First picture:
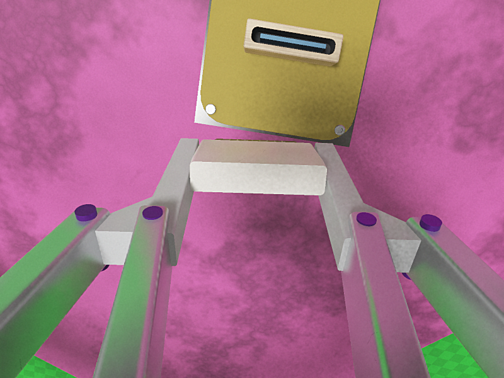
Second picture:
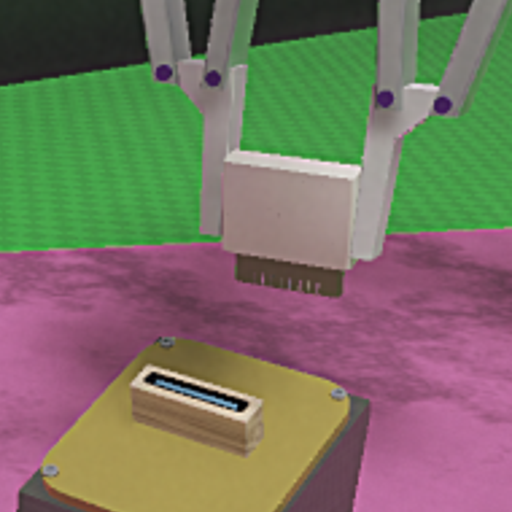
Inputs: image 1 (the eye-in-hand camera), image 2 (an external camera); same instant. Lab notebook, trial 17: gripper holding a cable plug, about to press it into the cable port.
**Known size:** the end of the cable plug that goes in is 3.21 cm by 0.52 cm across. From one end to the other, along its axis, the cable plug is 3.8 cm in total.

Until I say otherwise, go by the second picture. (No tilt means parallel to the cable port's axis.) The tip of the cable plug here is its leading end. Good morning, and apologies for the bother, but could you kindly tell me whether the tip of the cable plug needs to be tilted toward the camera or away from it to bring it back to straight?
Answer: Away
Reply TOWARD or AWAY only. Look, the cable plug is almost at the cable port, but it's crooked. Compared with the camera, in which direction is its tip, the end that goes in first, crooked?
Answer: TOWARD
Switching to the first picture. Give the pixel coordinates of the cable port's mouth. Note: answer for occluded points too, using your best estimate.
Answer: (293, 40)
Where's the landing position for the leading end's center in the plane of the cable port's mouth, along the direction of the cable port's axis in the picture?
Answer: (255, 143)
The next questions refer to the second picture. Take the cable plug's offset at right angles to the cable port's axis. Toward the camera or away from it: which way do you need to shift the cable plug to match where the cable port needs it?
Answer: Toward
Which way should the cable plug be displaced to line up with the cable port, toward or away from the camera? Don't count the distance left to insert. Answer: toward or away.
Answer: toward
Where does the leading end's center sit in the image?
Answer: (288, 286)
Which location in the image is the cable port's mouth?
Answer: (195, 391)
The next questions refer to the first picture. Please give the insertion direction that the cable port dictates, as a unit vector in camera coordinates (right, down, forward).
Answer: [0.00, -0.21, 0.98]
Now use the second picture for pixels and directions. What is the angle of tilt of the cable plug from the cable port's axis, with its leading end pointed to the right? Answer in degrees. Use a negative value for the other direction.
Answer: -2
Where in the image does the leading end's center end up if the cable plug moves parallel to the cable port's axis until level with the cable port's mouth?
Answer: (288, 320)
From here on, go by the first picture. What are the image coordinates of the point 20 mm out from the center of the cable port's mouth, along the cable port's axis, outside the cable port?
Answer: (299, 29)
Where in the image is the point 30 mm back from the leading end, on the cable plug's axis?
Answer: (257, 170)
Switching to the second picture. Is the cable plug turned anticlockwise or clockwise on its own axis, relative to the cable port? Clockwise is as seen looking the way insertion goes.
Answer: Anticlockwise
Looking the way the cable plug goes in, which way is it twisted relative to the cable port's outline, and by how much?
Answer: Counterclockwise, 7°
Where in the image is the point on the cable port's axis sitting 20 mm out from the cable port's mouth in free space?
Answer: (192, 335)
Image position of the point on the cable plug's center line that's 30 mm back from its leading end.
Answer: (291, 190)
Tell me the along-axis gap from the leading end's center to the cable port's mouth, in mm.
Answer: 12.2 mm
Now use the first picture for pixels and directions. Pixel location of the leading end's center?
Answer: (255, 146)
